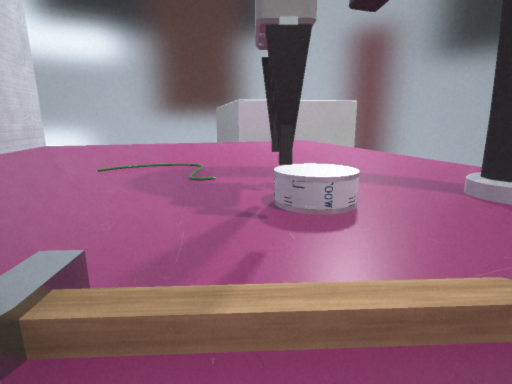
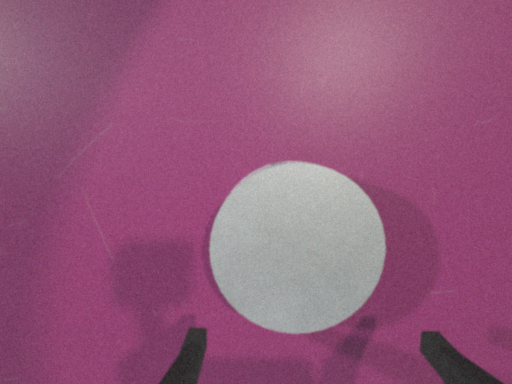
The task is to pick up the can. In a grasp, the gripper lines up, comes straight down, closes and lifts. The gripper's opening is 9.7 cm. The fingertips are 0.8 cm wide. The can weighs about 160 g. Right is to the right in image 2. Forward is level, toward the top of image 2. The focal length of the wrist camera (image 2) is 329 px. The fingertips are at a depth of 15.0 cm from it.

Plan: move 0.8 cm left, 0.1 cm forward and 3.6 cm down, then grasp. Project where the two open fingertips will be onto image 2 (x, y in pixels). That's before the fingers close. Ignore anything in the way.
(203, 300) and (375, 302)

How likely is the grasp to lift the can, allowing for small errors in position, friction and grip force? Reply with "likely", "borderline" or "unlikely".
unlikely

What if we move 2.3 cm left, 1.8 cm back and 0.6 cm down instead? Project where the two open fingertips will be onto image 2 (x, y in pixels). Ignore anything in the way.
(162, 365) and (363, 368)
